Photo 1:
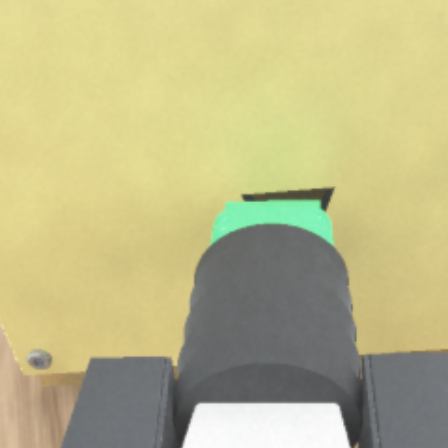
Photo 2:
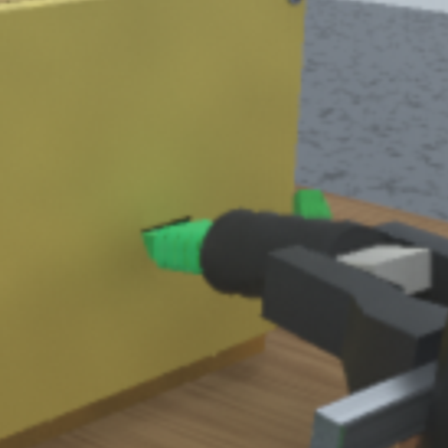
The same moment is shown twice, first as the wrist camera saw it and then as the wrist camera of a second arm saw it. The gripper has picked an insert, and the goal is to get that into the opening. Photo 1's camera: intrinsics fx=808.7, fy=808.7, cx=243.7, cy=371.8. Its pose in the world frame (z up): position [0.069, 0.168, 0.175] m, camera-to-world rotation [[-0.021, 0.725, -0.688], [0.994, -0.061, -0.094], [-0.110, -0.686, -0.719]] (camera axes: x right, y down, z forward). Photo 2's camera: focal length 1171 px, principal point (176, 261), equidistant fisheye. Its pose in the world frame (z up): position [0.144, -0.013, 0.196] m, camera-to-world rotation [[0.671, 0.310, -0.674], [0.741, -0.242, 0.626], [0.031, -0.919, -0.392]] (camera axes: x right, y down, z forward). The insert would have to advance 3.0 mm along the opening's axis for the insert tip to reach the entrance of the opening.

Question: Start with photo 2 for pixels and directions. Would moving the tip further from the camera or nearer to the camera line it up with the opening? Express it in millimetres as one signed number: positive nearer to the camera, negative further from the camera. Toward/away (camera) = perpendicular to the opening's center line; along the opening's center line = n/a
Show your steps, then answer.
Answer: Photo 2: tip at (165, 241), opening at (166, 235)
Photo 1: tip at (272, 217), opening at (288, 207)
Let g be the gap along the axis, d the offset away from photo 2's camera, and s the offset downward in photo 2
s ≈ 1.4 mm
In photo 2 it looks 0.4 mm out along the axis: 0.73 g + 0.69 d = 0.4
In photo 1 it looks -2.9 mm across the axis (right is positive): 0.88 d - 0.47 s = -2.9
Solving: g = 3.0 mm, d = -2.5 mm
Final answer: -2.5
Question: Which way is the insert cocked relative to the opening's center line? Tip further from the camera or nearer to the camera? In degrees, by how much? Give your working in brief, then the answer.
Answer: If it were straight, the insert would be seen about 47° from end-on
It's seen about 42° from end-on
Its back end leans 47 - 42 = 5° nearer to the camera, so its tip points further from the camera
Final answer: Further, 5 degrees
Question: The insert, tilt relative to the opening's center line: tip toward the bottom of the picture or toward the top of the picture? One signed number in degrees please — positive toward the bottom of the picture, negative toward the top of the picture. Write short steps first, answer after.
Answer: Tip at (165, 241)
50 mm back along its center line: (324, 264)
If it were straight, that would be at (323, 312)
The difference has a component of 43.7 px toward the top of the picture
At about 4.78 px/mm, that's 43.7 / 4.78 = 9.1 mm
Its back end leans asin(9.1 / 50) = 10° that way, so its tip points toward the bottom of the picture
Final answer: 10
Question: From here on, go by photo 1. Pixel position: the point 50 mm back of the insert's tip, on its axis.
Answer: (268, 383)
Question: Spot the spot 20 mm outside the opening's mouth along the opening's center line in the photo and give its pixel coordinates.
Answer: (291, 280)
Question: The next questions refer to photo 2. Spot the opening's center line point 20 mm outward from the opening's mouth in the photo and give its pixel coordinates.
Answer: (224, 261)
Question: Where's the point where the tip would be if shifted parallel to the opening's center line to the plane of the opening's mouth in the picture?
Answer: (157, 237)
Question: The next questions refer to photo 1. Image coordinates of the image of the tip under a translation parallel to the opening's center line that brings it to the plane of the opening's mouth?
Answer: (272, 207)
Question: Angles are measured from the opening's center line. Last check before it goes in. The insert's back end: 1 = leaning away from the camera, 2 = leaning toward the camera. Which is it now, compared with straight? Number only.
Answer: 2
